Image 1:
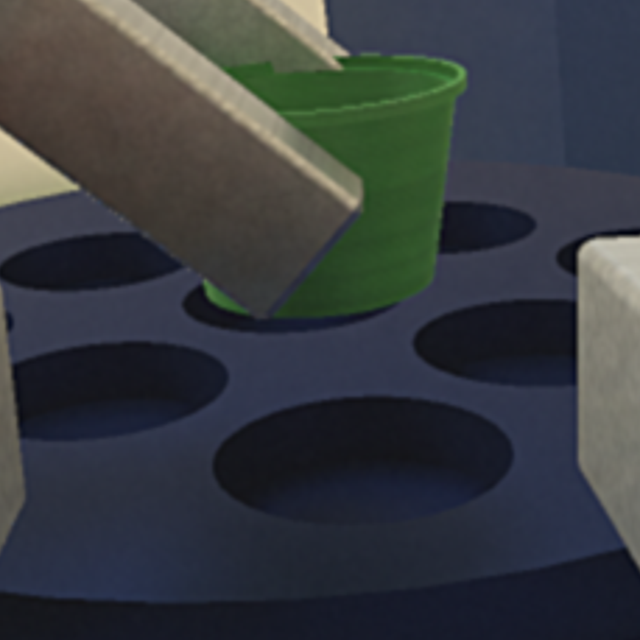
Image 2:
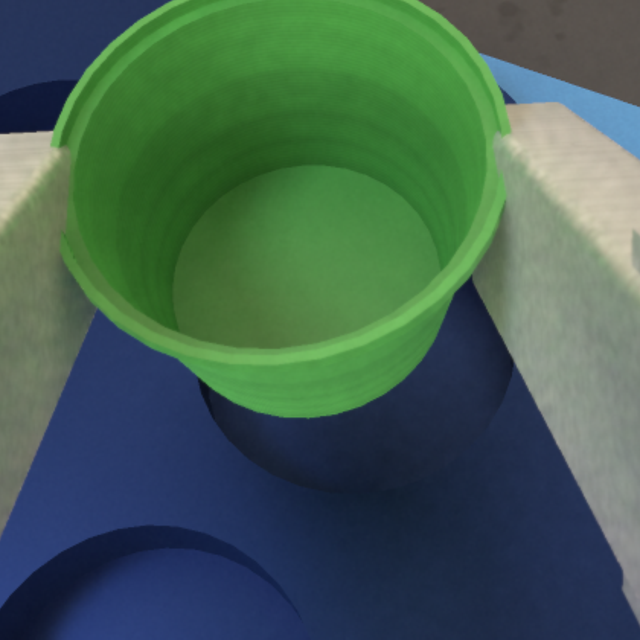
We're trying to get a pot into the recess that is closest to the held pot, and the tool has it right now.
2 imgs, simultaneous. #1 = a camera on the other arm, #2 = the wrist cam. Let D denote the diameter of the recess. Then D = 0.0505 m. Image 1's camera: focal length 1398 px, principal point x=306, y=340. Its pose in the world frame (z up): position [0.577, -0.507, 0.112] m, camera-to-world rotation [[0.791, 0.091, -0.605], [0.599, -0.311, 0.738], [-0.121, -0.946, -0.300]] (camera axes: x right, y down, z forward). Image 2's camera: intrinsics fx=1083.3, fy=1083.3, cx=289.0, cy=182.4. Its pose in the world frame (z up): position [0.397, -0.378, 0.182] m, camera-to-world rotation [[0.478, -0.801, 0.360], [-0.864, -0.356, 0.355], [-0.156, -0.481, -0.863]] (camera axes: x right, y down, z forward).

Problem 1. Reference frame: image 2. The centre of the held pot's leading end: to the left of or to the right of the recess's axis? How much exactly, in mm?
5.0 mm left
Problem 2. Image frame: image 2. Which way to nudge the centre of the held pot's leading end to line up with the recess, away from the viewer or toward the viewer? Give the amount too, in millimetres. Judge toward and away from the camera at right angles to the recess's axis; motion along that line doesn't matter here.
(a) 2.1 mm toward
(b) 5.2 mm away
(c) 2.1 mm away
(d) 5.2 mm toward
b
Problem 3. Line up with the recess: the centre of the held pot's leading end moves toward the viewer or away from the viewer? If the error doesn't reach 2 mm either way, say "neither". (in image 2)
Away
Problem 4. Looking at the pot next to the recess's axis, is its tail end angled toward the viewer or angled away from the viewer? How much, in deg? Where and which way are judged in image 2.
0.9° toward
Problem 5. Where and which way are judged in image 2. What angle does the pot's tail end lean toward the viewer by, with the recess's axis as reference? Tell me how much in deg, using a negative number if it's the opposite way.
+0.9
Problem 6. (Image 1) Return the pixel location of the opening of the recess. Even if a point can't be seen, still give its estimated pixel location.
x=362, y=453
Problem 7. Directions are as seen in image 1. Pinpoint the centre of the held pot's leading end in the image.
x=319, y=279
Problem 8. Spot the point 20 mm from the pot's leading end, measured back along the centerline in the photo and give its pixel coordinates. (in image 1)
x=310, y=159
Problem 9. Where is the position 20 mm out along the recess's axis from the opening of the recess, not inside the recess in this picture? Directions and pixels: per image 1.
x=356, y=342
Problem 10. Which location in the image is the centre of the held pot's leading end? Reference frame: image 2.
x=305, y=281
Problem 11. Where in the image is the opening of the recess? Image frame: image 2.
x=351, y=333
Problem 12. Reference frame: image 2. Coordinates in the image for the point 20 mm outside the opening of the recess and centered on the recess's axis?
x=341, y=273
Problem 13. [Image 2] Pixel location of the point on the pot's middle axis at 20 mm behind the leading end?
x=287, y=204
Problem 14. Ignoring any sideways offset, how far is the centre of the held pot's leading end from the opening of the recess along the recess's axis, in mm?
29.5 mm
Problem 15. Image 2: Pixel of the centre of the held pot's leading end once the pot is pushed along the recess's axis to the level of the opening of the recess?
x=326, y=370
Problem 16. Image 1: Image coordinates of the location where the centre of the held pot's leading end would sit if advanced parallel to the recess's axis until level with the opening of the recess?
x=329, y=443
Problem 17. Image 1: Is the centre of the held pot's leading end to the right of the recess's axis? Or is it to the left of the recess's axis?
Left
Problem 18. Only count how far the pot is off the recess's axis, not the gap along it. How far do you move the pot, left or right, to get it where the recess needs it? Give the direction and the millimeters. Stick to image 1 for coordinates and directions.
5.4 mm right
